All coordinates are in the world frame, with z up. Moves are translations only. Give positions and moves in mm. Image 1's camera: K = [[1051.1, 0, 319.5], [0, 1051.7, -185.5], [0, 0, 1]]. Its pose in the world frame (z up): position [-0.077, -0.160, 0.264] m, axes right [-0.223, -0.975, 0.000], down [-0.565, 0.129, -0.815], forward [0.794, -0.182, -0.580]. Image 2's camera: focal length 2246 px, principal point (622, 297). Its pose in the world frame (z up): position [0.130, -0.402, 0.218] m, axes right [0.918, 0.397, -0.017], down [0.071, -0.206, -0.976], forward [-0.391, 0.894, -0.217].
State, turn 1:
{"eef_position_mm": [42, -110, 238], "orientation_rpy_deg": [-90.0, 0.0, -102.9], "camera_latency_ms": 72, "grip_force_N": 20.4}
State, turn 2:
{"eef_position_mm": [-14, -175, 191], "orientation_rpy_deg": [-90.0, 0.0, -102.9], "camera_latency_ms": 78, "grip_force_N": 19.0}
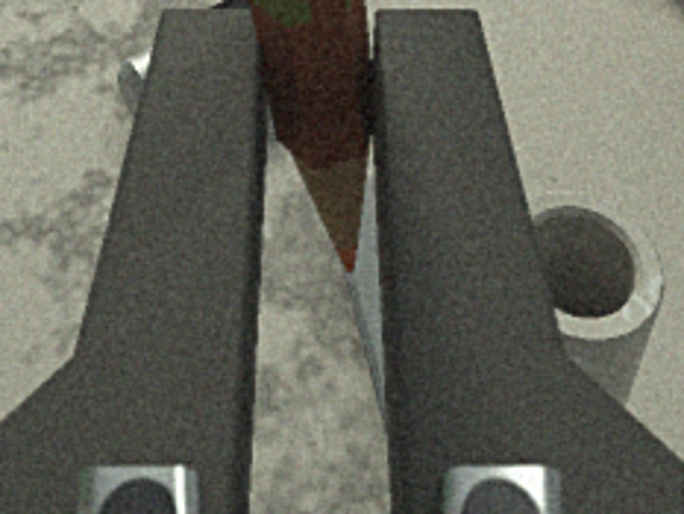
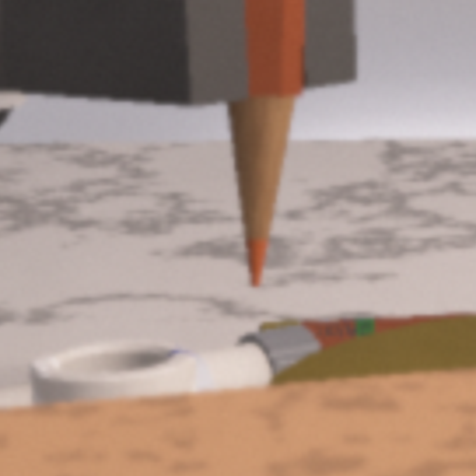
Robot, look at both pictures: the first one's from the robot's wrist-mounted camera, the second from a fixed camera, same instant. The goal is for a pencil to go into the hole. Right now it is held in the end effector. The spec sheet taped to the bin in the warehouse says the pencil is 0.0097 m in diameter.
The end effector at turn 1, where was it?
[42, -110, 238]
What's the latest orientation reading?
[-90.0, 0.0, -102.9]
